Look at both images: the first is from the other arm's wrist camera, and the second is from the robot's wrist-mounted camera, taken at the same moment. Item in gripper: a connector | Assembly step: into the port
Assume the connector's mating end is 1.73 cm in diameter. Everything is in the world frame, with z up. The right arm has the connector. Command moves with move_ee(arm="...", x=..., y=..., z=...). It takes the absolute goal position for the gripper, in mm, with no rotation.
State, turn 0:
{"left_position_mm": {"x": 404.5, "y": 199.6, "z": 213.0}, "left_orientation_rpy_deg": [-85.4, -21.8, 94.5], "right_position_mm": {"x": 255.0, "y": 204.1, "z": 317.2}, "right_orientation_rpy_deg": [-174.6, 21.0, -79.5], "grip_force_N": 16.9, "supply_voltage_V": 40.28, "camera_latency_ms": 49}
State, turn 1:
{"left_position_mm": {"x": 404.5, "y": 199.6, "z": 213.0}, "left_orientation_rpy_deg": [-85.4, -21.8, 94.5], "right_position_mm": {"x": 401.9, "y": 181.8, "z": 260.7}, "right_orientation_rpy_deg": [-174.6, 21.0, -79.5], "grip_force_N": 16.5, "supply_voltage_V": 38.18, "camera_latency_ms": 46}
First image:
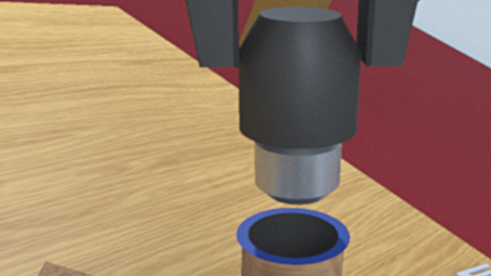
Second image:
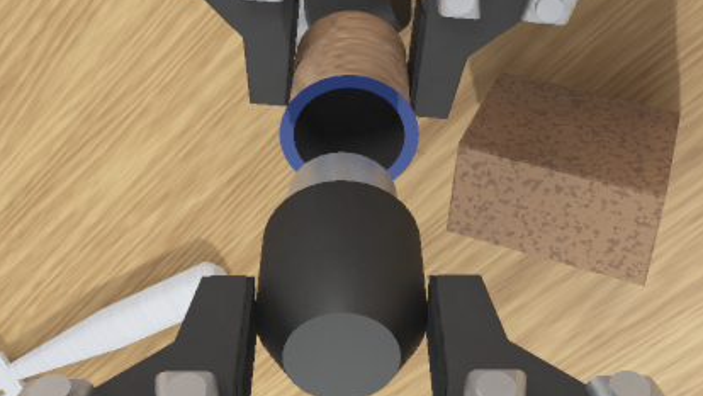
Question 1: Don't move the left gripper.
move_ee(arm="left", x=404.5, y=199.6, z=213.0)
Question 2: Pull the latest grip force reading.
16.5 N
